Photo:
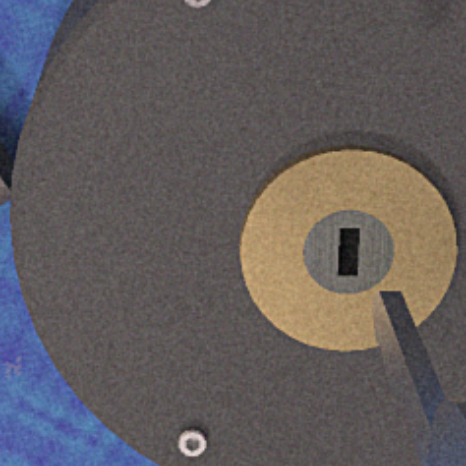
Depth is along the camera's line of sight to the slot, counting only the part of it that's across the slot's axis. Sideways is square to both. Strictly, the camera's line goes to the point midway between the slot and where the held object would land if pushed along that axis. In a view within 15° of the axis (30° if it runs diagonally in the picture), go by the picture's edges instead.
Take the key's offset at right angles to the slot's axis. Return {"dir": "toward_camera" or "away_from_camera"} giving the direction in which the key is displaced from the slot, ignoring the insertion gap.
{"dir": "toward_camera"}
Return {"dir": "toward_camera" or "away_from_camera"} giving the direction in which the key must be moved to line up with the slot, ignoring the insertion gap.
{"dir": "away_from_camera"}
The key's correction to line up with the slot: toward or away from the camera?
Away
